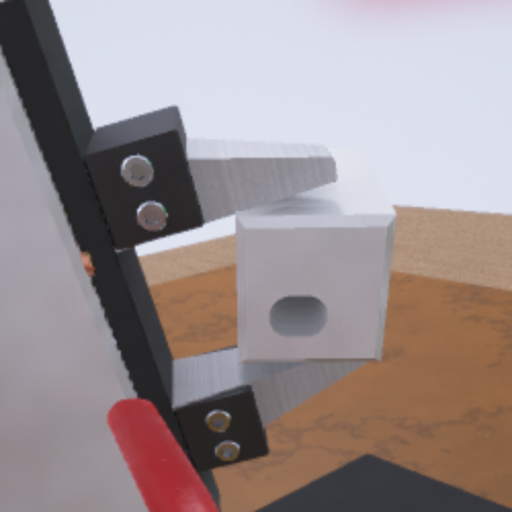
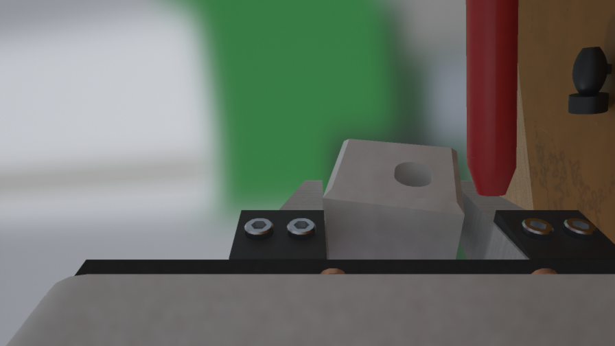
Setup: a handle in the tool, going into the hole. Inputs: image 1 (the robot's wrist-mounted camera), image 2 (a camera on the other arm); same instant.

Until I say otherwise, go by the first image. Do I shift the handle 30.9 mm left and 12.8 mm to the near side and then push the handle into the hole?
No. That move goes the wrong way. Tilt the handle's back end 19° left and 10° to the far side, pivoting on its leading end. Shift the handle 30.9 mm right and 12.8 mm to the near side. Then push it straight in.
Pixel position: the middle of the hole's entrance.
(298, 316)
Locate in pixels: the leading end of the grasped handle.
(127, 408)
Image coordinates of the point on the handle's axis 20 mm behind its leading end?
(152, 454)
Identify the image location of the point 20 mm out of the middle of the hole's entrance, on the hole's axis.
(305, 366)
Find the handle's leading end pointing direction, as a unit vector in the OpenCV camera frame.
[-0.33, -0.42, 0.84]
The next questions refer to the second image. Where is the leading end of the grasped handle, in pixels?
(490, 192)
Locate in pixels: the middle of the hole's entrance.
(413, 173)
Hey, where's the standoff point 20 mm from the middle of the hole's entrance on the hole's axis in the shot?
(423, 90)
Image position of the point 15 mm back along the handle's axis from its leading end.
(490, 87)
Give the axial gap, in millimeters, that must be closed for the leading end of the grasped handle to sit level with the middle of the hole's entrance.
16.5 mm
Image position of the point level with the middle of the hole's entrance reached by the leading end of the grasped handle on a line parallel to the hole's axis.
(470, 276)
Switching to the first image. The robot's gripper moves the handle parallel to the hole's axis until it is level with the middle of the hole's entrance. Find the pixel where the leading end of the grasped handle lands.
(137, 365)
